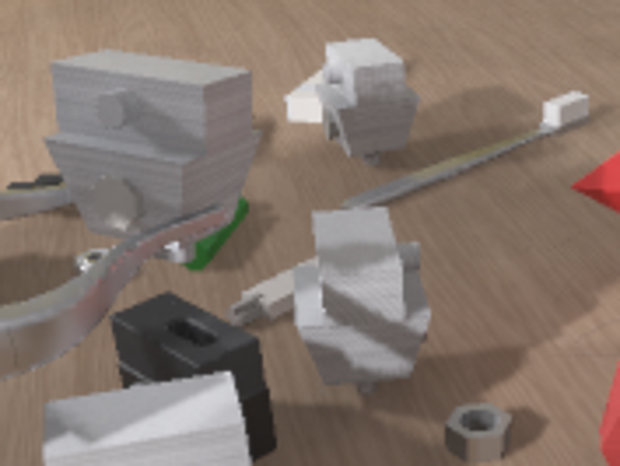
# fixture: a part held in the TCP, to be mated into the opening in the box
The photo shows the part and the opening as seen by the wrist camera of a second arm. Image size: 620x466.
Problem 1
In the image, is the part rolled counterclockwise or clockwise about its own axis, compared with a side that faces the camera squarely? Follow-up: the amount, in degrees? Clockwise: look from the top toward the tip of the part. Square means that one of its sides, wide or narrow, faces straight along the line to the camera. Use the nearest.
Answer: Clockwise, 34°

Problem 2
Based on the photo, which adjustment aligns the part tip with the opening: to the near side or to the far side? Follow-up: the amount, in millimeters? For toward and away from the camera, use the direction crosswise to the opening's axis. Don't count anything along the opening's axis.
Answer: Near side, 10.2 mm

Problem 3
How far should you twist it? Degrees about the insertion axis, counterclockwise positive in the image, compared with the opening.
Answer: -23

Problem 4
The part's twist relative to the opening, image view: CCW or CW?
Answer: CCW

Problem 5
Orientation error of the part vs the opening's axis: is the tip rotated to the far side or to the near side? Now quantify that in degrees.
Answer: Near side, 4°

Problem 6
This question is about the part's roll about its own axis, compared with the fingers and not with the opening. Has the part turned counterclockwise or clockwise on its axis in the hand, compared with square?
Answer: Counterclockwise

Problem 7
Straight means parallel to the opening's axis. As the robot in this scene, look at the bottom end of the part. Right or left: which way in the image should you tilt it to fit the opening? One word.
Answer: right
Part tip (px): [163, 255]
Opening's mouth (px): [192, 331]
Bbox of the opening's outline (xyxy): [167, 318, 218, 344]
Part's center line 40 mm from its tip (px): [153, 93]
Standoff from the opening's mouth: 17.5 mm
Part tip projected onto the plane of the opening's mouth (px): [175, 315]
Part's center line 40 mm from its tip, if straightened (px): [133, 97]
